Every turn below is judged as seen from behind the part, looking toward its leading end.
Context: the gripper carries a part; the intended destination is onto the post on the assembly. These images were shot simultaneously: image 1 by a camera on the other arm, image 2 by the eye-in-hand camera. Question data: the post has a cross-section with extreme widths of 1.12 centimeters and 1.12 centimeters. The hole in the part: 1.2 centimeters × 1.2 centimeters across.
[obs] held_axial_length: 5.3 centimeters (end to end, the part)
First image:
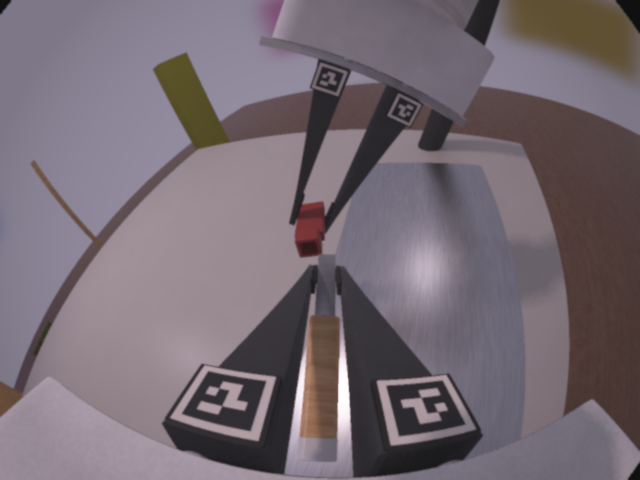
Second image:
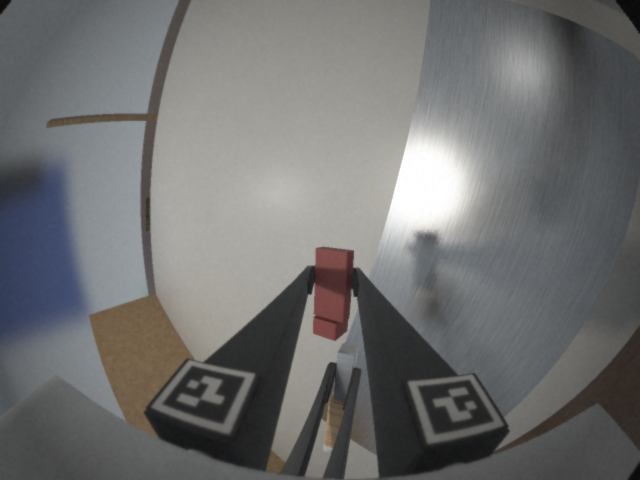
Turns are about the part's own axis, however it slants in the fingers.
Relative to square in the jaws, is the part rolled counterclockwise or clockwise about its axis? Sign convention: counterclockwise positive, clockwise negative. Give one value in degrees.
-29
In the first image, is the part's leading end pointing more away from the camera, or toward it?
Toward
